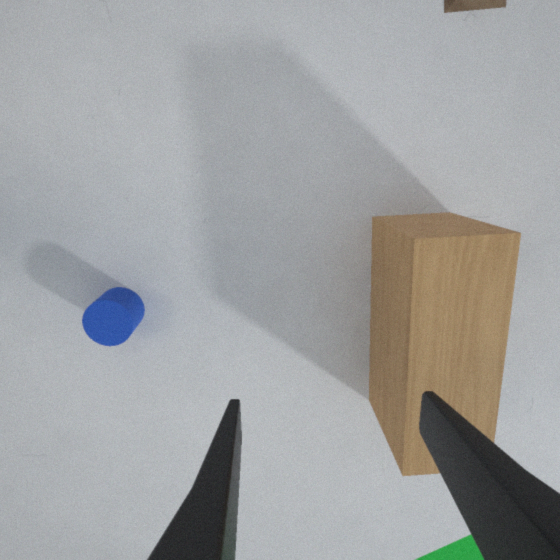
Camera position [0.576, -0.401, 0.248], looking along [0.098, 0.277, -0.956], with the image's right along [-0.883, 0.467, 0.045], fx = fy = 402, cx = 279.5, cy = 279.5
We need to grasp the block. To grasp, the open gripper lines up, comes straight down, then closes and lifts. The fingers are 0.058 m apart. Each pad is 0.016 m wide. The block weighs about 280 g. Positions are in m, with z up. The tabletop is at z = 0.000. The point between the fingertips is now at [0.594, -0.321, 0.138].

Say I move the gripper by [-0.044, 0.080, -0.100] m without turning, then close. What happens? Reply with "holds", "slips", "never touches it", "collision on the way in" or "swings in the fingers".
holds
